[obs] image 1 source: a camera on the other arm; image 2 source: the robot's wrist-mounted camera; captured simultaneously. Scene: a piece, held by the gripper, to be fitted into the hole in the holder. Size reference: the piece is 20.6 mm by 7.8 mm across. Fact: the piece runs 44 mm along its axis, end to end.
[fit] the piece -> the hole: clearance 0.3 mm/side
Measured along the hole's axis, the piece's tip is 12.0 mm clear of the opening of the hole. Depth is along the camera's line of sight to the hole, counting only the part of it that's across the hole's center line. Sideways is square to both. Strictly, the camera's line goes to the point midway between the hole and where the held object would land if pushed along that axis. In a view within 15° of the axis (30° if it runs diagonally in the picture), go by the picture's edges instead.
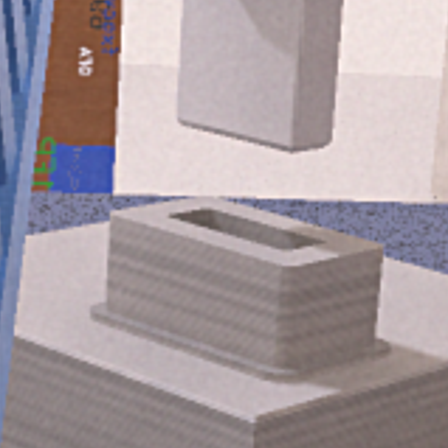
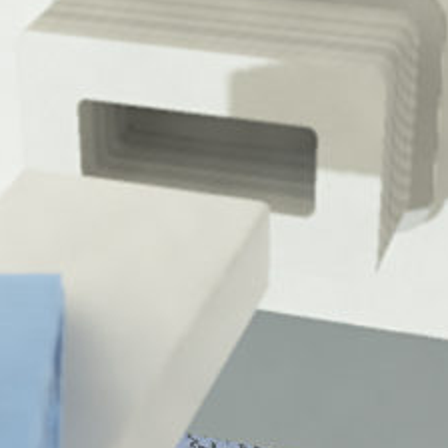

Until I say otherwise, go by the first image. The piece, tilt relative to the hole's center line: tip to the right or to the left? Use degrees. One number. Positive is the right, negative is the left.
0
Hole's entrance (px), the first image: [245, 228]
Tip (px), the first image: [252, 137]
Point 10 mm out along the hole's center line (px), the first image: [250, 152]
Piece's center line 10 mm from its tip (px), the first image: [257, 58]
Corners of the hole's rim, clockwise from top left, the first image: [164, 215], [208, 207], [328, 242], [285, 251]
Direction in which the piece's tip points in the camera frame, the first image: [-0.07, 0.94, 0.32]
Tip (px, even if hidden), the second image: [147, 223]
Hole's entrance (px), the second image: [195, 158]
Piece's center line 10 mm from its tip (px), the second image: [102, 285]
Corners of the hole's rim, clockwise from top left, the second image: [76, 97], [318, 128], [315, 219], [81, 186]
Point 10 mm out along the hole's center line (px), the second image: [156, 211]
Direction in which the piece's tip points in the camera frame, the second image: [0.32, -0.54, 0.78]
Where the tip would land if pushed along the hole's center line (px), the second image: [195, 158]
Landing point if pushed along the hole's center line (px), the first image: [245, 229]
